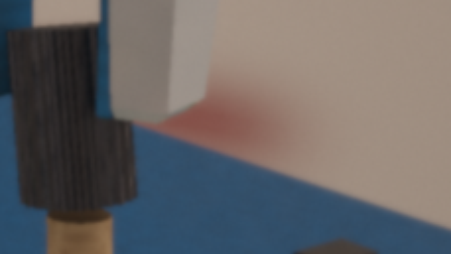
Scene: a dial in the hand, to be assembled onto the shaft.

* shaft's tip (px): (79, 214)
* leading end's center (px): (78, 197)
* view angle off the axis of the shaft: 74 degrees
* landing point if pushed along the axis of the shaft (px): (78, 214)
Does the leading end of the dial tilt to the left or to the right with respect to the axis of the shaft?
right
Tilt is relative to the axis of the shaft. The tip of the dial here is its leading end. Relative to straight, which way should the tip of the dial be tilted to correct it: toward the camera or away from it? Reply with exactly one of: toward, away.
away
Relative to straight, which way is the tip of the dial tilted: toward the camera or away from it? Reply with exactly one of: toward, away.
toward
